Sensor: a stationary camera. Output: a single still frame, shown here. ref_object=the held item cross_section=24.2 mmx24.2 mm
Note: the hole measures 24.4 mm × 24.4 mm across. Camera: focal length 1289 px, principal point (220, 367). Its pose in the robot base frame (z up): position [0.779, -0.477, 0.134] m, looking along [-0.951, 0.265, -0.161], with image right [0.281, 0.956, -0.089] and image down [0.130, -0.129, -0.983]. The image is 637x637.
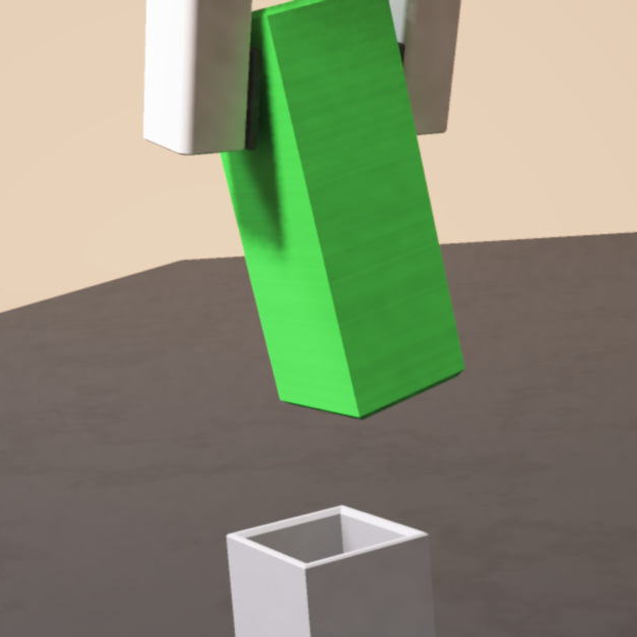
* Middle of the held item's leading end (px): (372, 390)
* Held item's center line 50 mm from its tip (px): (310, 119)
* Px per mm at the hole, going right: 5.0
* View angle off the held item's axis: 73 deg
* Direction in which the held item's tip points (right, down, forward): [0.24, 0.94, 0.25]
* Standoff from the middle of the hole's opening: 31 mm
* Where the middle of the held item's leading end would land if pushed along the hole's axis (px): (383, 556)
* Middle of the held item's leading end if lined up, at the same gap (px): (313, 378)
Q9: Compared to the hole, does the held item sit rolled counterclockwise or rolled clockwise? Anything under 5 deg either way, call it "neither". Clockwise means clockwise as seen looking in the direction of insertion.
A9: neither
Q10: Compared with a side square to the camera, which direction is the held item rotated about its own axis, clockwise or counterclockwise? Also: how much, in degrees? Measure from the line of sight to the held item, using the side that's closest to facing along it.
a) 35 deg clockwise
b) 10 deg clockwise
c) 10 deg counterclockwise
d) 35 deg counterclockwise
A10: d
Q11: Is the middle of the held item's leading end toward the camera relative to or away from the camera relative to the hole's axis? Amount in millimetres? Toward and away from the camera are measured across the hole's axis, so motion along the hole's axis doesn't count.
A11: Toward, 17 mm
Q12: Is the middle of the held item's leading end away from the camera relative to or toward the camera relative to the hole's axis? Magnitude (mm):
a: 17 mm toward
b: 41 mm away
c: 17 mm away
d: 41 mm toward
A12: a
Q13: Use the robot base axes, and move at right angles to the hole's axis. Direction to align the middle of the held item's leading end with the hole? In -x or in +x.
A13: -x
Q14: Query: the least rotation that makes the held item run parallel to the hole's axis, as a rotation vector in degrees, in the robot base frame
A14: [-10, -3, 0]
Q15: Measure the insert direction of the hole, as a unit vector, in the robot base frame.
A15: [0.00, 0.00, -1.00]
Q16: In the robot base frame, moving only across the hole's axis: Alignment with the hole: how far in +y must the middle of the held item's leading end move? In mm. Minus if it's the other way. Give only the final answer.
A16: -4
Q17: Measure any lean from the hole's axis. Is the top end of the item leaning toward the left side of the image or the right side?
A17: Left side
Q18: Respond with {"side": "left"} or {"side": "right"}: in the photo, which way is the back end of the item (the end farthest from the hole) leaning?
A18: {"side": "left"}
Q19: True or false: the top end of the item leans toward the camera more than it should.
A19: True
